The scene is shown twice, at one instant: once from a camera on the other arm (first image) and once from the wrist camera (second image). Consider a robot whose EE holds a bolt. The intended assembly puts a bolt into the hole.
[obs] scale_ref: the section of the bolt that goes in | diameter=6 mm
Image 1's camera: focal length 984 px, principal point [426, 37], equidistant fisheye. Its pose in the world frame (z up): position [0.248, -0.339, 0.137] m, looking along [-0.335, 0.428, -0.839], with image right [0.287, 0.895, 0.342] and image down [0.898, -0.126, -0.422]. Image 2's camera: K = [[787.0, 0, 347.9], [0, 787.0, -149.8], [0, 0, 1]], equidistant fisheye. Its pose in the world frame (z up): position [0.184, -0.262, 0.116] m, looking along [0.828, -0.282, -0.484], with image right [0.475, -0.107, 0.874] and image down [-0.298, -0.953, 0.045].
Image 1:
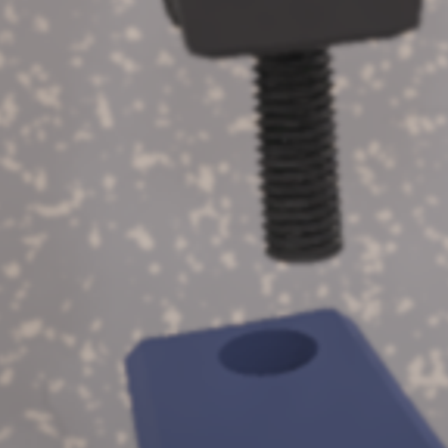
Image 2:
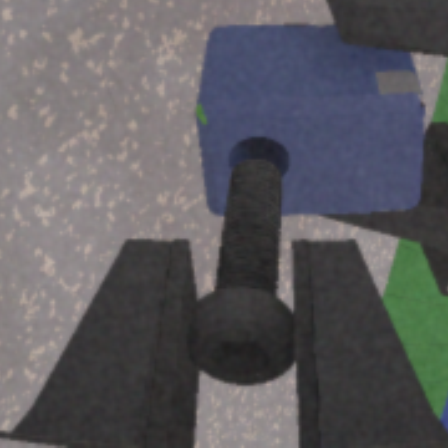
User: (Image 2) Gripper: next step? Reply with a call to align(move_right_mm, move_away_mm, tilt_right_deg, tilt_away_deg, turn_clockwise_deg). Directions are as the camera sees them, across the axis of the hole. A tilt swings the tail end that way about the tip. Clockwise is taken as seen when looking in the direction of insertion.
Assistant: align(0.3, 3.5, 2, 2, 0)

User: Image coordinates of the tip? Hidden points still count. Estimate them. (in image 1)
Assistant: [304, 251]

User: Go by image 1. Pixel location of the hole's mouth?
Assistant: [268, 351]

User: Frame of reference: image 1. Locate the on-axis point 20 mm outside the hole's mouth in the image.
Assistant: [238, 92]

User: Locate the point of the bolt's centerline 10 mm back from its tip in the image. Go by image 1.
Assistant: [295, 117]

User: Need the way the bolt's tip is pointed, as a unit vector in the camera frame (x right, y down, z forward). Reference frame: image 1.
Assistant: [0.03, 0.99, 0.13]

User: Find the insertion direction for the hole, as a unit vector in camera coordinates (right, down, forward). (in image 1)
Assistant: [0.05, 0.98, 0.17]

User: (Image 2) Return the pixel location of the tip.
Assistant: [256, 178]

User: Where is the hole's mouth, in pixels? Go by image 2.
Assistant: [259, 161]

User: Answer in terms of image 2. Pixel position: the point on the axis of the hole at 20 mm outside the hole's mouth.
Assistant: [256, 279]

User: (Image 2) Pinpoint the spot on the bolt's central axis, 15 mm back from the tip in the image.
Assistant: [247, 270]

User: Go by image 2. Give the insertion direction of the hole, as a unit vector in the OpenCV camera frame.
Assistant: [-0.08, -0.27, 0.96]

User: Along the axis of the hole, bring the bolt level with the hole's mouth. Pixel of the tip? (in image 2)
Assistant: [257, 138]

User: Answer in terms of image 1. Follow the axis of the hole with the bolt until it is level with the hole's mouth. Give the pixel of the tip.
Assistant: [314, 343]
